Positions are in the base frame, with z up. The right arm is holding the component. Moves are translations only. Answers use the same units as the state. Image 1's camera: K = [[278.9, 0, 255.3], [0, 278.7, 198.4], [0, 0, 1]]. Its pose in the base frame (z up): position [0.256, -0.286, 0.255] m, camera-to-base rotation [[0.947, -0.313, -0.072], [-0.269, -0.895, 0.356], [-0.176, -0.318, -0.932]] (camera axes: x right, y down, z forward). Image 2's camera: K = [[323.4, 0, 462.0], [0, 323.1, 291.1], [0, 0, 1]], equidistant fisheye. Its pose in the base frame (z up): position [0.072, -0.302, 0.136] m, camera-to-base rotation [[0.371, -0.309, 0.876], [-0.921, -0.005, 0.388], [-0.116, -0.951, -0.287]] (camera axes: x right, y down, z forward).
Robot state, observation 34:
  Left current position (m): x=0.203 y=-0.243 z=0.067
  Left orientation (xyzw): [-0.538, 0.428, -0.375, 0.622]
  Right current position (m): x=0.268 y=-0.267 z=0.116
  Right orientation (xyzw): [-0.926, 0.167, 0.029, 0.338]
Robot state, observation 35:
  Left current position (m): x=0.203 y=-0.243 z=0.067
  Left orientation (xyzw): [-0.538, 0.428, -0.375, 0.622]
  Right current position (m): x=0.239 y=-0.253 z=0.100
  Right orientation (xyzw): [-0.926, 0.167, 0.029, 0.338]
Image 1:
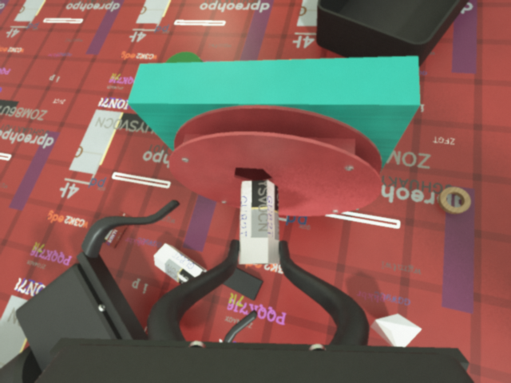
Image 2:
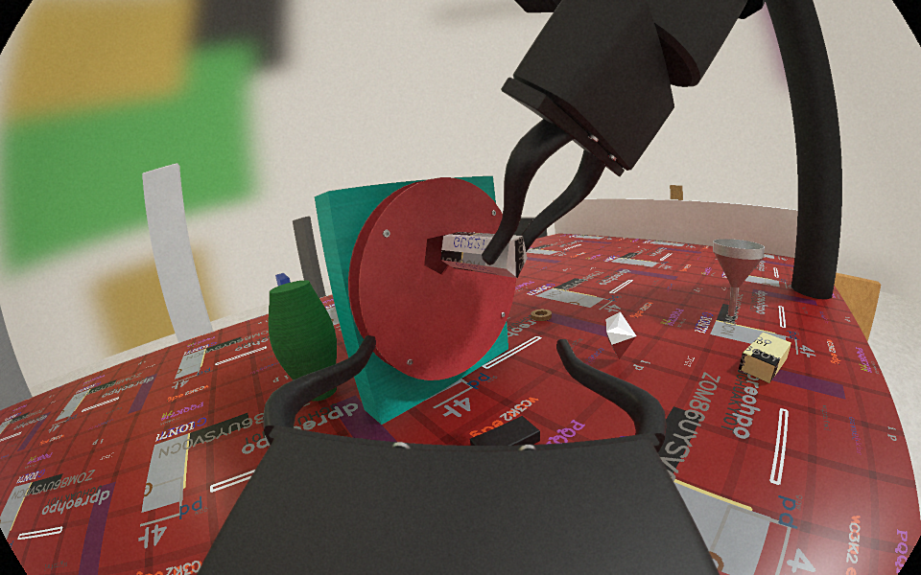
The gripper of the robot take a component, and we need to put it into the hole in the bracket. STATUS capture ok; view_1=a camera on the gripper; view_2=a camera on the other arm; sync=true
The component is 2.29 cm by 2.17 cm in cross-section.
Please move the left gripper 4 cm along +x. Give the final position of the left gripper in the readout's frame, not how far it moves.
x=0.243 y=-0.243 z=0.067
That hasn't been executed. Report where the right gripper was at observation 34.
x=0.268 y=-0.267 z=0.116
